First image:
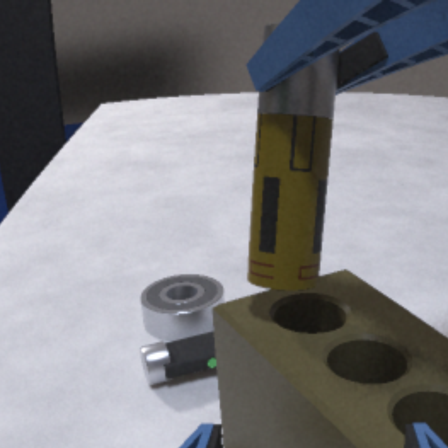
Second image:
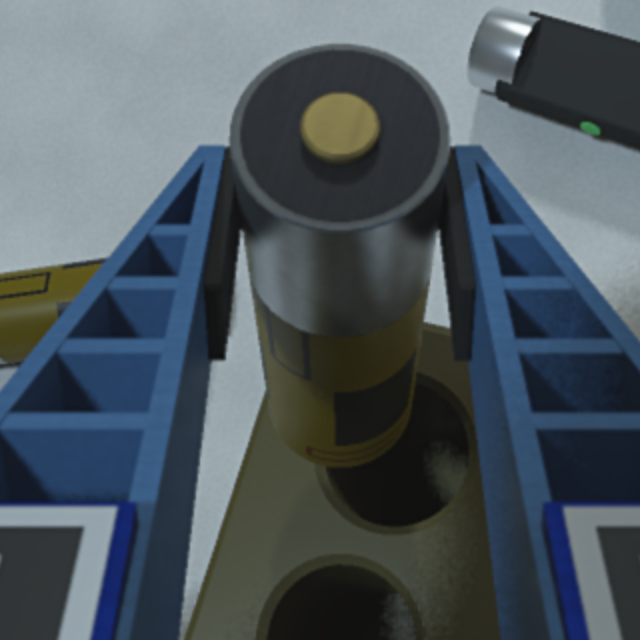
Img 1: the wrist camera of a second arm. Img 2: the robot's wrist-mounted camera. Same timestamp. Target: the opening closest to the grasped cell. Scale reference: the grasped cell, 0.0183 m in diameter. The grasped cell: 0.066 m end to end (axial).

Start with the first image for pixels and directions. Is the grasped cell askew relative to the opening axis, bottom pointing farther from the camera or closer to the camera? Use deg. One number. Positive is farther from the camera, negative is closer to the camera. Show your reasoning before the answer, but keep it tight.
If it were straight, the grasped cell would be seen about 63° from end-on
It's seen about 76° from end-on
Its top leans 76 - 63 = 13° farther from the camera, so its bottom points closer to the camera
Final answer: -13

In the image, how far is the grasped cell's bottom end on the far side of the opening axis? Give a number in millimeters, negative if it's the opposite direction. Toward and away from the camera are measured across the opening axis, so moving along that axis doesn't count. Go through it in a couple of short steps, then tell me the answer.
The first image: bottom at (282, 282), opening at (310, 312)
The second image: bottom at (339, 398), opening at (394, 450)
Let g be the gap along the axis, d the offset away from the first image's camera, and s the offset to the right in the first image
s ≈ -7.3 mm
In the first image it looks 7.5 mm out along the axis: 0.87 g + 0.5 d + 0.01 s = 7.5
In the second image it looks -0.6 mm across the axis (right is positive): 1.0 d - 0.01 s = -0.6
Solving: g = 9.1 mm, d = -0.7 mm
Final answer: -0.7

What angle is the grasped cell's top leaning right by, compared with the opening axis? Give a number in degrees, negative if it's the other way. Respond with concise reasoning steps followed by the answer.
Bottom at (282, 282)
50 mm back along its center line: (297, 86)
If it were straight, that would be at (283, 88)
The difference has a component of 13.2 px right
At about 4.37 px/mm, that's 13.2 / 4.37 = 3.0 mm
Its top leans asin(3.0 / 50) = 3° that way, so its bottom points left
Final answer: +3

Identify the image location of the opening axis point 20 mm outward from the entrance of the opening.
(312, 243)

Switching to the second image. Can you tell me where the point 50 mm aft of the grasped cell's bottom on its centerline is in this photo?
(339, 216)

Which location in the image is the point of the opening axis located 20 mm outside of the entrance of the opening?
(364, 417)

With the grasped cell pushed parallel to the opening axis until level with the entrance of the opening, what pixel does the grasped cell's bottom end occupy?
(354, 414)

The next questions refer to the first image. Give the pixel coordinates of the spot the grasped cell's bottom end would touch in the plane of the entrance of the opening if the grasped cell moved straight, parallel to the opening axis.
(282, 313)
